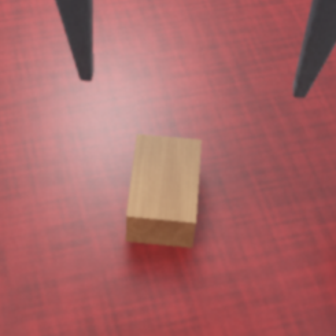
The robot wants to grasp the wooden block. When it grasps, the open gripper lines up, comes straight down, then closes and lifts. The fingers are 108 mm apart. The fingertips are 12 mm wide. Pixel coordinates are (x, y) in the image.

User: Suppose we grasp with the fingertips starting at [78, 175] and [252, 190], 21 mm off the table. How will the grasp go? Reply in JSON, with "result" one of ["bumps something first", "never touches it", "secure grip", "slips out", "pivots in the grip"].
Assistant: {"result": "secure grip"}
